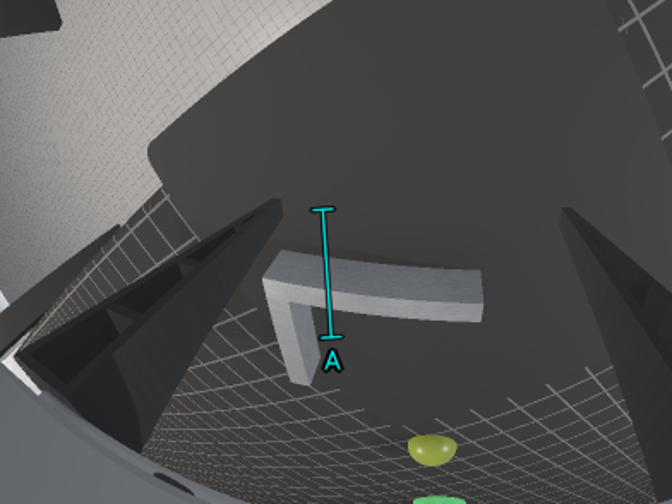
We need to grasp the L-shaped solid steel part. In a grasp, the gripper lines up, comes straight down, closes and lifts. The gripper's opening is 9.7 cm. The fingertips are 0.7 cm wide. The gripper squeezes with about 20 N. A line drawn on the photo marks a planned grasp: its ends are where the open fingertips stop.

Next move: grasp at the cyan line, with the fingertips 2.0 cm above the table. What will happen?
It's held firmly, and lifts cleanly.
